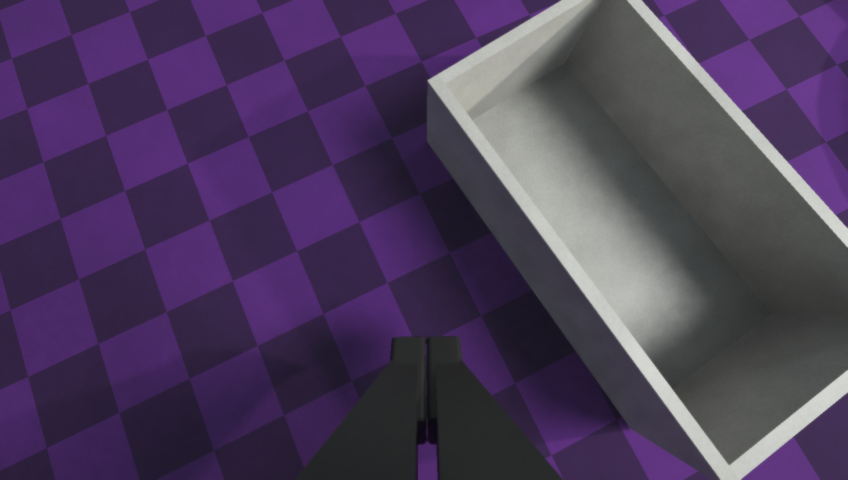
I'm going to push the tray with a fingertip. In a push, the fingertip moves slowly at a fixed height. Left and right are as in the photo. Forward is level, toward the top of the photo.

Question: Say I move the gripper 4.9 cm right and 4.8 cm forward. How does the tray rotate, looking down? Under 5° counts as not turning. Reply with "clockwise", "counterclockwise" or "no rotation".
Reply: clockwise

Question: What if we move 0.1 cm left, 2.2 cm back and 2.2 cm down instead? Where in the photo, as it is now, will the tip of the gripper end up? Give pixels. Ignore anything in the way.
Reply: (422, 405)

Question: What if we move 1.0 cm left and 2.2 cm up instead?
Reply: (383, 363)
